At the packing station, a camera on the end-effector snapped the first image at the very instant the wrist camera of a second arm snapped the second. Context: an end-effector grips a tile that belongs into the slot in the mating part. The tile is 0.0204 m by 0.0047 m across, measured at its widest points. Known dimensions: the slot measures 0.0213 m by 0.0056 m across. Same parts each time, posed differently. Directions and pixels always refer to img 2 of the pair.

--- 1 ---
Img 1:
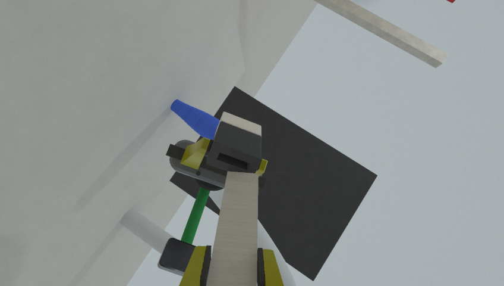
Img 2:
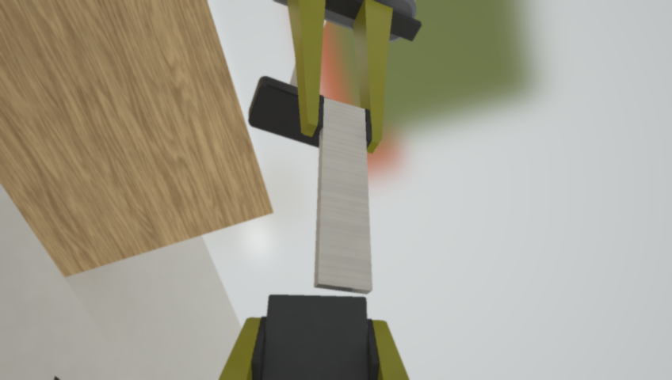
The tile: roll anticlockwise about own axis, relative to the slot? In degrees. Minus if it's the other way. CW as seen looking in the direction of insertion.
17.8
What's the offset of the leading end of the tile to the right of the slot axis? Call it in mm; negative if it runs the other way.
9.1
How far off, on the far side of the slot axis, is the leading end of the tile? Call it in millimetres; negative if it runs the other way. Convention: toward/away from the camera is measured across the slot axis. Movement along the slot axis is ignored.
-5.0
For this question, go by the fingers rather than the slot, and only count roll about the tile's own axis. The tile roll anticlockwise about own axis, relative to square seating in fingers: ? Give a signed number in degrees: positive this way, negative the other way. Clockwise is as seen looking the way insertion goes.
0.1
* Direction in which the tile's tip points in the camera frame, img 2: [-0.01, 0.85, -0.53]
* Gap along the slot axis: 3.4 mm

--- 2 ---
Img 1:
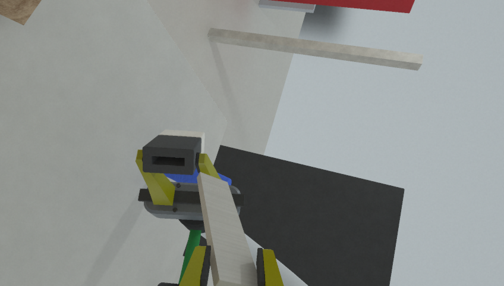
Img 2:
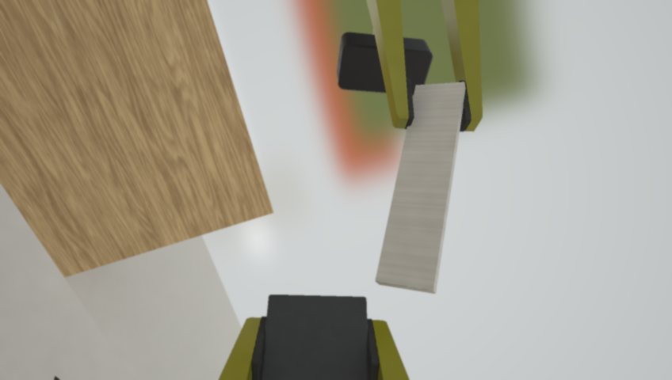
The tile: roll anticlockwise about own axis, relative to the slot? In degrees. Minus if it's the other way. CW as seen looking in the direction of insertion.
-24.7
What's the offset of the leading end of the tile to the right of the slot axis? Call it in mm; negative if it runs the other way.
30.7
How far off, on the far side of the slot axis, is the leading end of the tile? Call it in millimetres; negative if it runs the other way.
-6.6
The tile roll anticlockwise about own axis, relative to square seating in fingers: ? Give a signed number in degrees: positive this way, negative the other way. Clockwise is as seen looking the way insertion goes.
-25.8
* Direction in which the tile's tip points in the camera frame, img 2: [-0.24, 0.89, -0.39]
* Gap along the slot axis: 3.0 mm

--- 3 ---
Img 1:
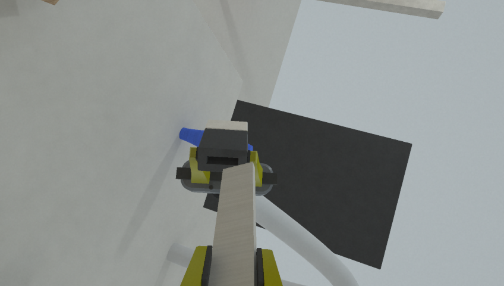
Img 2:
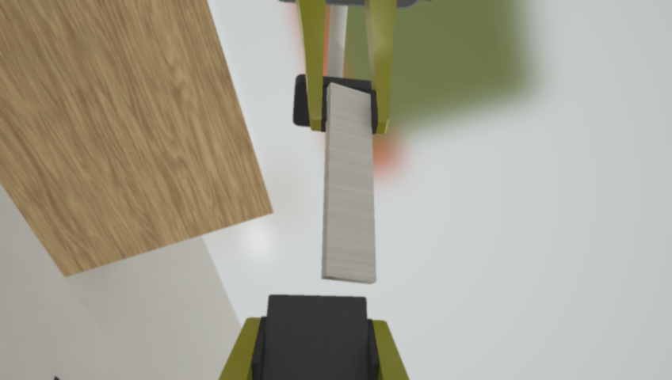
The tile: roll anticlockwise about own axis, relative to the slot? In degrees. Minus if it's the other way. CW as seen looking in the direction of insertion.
21.2
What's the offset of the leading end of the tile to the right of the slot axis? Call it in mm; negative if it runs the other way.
11.4
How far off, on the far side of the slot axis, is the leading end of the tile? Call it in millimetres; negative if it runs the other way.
0.4
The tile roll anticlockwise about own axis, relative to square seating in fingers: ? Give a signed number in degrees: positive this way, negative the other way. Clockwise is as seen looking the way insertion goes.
21.2
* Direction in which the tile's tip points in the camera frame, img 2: [-0.01, 0.91, -0.42]
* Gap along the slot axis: 8.5 mm

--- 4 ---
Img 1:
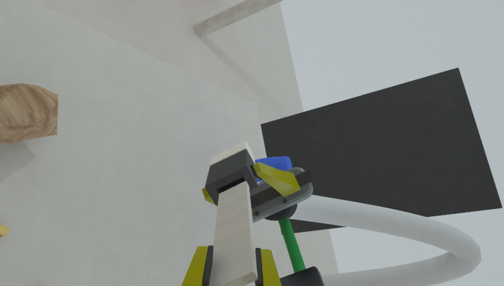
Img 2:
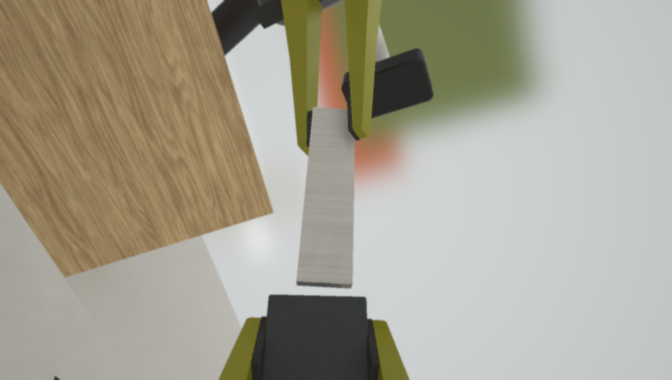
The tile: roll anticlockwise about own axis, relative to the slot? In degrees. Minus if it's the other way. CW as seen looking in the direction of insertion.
0.1
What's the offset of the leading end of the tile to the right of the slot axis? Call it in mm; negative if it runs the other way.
2.3
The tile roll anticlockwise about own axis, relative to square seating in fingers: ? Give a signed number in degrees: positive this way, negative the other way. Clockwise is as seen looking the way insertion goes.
30.8
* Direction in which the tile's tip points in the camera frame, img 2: [-0.04, 0.83, -0.55]
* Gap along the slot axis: 6.5 mm
